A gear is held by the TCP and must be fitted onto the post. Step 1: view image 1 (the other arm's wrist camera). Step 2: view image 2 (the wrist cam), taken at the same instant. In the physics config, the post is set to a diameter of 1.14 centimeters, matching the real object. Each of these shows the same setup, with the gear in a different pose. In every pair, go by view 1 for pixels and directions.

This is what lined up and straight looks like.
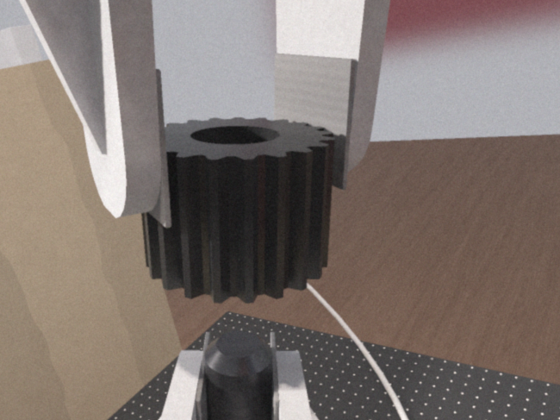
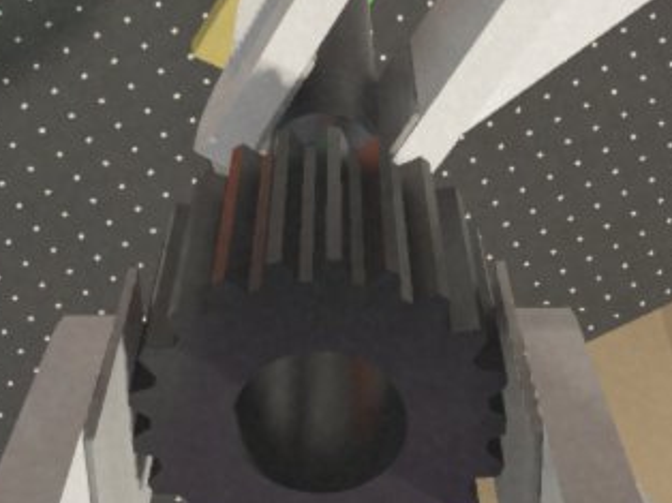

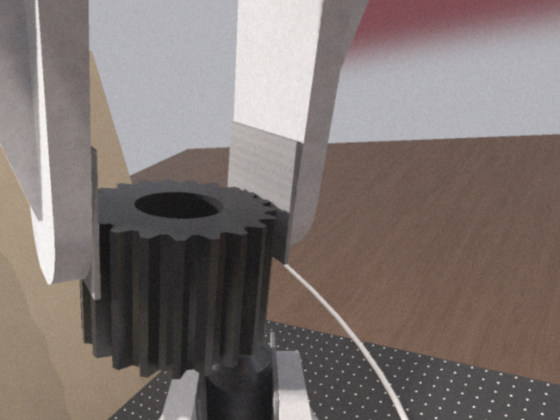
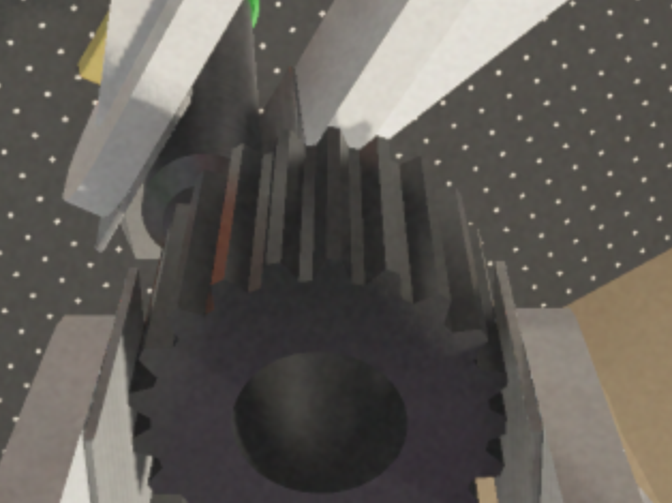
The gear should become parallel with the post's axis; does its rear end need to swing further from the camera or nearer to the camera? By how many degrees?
Nearer, 2°

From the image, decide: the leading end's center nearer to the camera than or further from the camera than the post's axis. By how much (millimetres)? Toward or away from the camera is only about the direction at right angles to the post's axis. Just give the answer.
Nearer, 3 mm

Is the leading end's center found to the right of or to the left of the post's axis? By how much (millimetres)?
Left, 10 mm
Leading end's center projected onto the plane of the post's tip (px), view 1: [178, 359]
